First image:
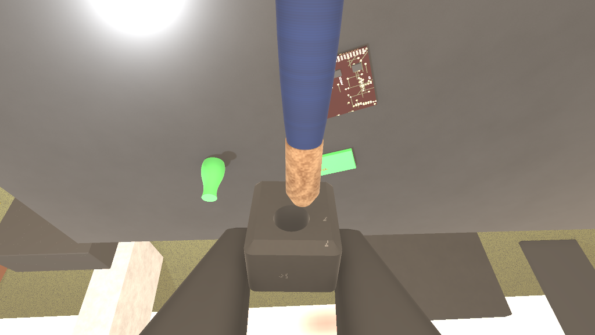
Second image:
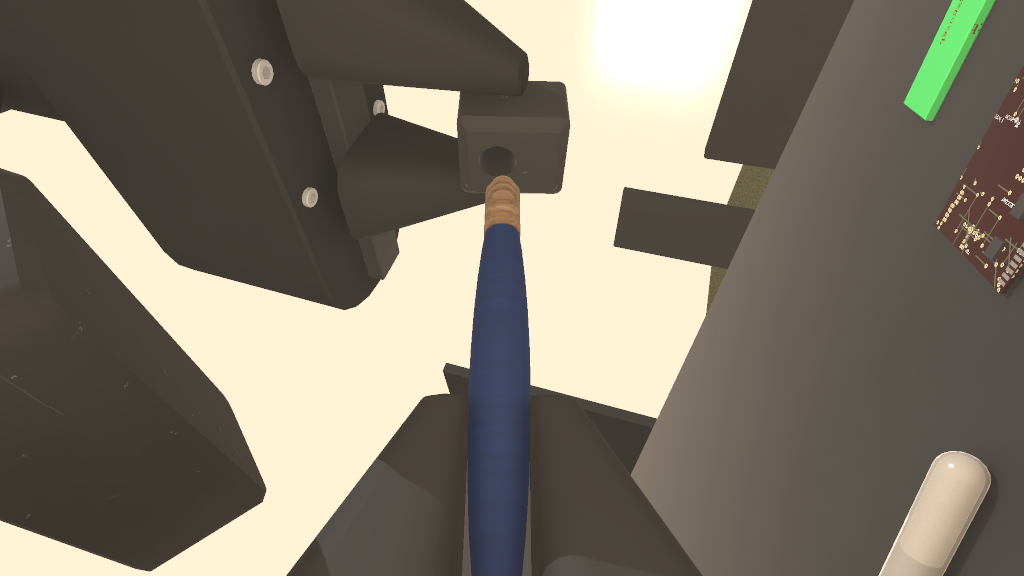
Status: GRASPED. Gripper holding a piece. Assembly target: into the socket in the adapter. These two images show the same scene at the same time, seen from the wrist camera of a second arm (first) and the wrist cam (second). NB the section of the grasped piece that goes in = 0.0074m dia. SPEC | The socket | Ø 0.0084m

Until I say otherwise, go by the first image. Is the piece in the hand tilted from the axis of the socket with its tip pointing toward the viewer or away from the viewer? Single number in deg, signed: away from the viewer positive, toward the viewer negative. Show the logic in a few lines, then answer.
If it were straight, the piece would be seen about 47° from end-on
It's seen about 47° from end-on
Its back end leans 47 - 47 = 0°
So: 0
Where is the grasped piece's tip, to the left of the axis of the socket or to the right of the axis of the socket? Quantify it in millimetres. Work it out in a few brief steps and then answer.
Tip at [302, 200], socket at [291, 217]
Gap along the axis ≈ 4.3 mm
Pushed straight in, it lands at [301, 213]
Its miss has a component of 10.2 px to the right
Scale that way ≈ 4.32 px/mm
Offset = 10.2 / 4.32 = 2.4 mm
So: 2.4 mm right
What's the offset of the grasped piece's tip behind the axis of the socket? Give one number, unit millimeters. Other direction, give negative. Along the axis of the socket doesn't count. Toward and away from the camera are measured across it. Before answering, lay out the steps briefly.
The first image: tip at [302, 200], socket at [291, 217]
The second image: tip at [502, 183], socket at [497, 162]
Let g be the gap along the axis, d the offset away from the first image's camera, and s the offset to the right in the first image
s ≈ 2.4 mm
In the first image it looks 3.9 mm out along the axis: 0.7 g + 0.72 d - 0.02 s = 3.9
In the second image it looks 1.3 mm across the axis (right is positive): 1.0 d = 1.3
Solving: g = 4.3 mm, d = 1.3 mm
So: 1.3
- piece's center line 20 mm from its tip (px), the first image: [305, 120]
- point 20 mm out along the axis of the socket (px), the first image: [292, 143]
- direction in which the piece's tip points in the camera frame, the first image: [-0.01, 0.80, 0.59]
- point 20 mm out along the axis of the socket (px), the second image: [495, 226]
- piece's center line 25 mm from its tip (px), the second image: [501, 270]
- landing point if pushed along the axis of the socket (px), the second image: [503, 170]
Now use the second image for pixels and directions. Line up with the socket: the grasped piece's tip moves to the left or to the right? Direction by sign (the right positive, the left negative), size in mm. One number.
-1.3
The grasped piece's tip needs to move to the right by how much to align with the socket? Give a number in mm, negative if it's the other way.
-1.3
